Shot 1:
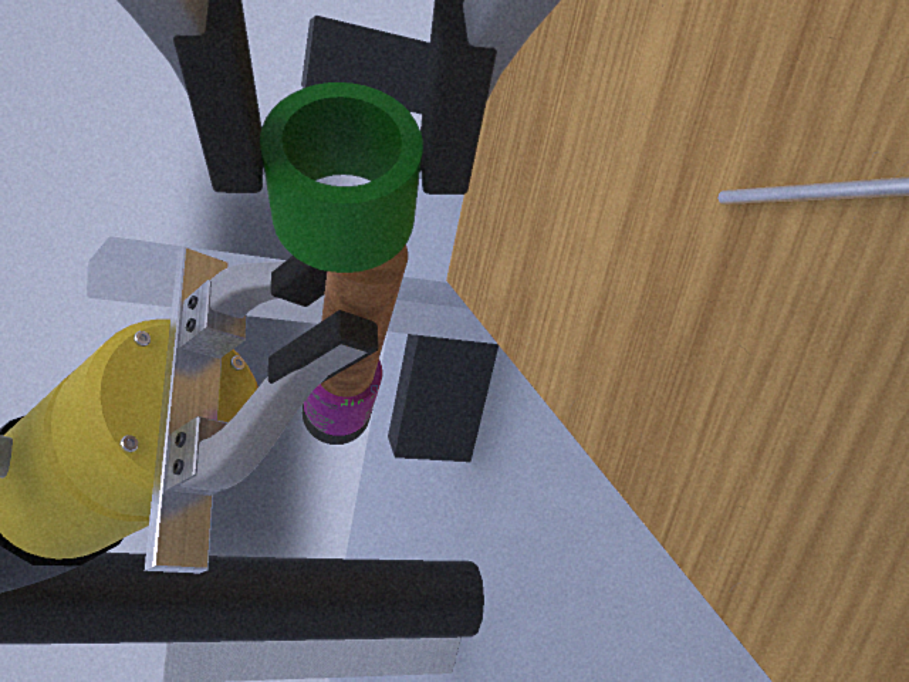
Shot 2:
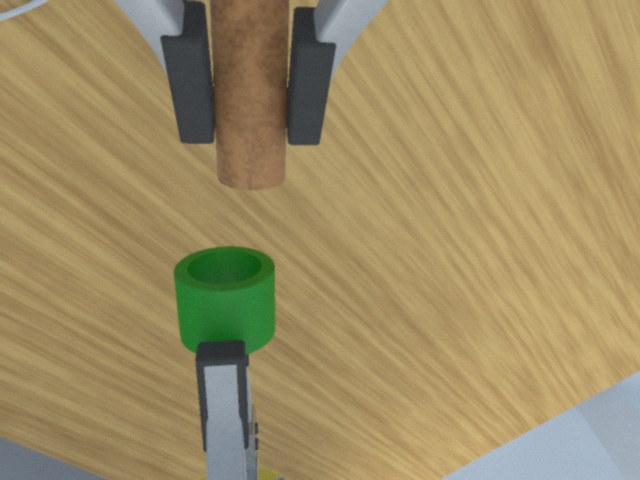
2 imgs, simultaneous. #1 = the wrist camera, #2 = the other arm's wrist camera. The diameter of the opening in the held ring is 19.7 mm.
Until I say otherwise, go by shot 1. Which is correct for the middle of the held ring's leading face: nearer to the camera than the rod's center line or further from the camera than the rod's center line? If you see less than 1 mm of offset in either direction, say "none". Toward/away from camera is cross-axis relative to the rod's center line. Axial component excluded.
nearer

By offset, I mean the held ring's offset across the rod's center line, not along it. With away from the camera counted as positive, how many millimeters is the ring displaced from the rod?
-8.5 mm

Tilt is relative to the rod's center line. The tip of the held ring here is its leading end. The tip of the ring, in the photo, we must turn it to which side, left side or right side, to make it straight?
left

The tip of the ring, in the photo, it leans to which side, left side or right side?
right

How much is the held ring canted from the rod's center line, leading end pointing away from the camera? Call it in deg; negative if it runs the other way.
-0.2

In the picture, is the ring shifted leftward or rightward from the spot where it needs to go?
It's shifted leftward.
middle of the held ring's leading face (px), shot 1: (344, 215)
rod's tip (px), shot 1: (369, 251)
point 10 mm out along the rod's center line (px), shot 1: (375, 225)
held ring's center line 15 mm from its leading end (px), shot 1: (343, 160)
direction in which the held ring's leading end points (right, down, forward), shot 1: [-0.12, 0.47, 0.87]
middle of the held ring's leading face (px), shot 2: (224, 266)
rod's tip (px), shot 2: (251, 176)
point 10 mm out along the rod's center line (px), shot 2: (251, 211)
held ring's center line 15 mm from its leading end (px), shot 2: (227, 314)
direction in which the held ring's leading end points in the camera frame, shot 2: [0.03, -0.92, -0.40]
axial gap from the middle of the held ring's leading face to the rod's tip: 22.6 mm
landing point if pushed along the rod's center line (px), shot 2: (221, 188)
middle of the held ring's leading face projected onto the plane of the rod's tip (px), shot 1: (335, 278)

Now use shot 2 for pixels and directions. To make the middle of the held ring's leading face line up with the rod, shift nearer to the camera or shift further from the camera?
further

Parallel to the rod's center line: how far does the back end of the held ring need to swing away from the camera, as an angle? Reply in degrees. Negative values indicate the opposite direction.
+5.6

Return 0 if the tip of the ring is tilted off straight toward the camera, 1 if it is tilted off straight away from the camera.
1
